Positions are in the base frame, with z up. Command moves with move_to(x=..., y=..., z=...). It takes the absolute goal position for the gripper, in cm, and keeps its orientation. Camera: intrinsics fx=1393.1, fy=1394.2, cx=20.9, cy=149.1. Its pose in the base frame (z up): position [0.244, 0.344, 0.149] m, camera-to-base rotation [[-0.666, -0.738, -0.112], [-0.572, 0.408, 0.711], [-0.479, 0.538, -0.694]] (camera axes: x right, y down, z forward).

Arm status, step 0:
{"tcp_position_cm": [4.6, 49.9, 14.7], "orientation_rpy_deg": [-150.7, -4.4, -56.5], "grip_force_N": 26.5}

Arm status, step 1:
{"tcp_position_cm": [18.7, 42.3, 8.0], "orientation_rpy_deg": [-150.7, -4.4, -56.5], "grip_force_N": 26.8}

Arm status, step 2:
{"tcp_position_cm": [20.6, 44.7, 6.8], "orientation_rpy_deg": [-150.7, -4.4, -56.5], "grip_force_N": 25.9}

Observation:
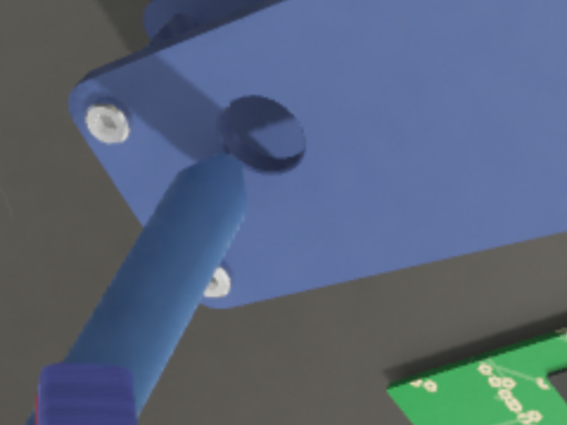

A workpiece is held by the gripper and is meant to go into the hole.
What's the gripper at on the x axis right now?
20.6
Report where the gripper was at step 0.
[4.6, 49.9, 14.7]
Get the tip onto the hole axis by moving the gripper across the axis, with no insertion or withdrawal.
move_to(x=20.7, y=44.2, z=6.8)
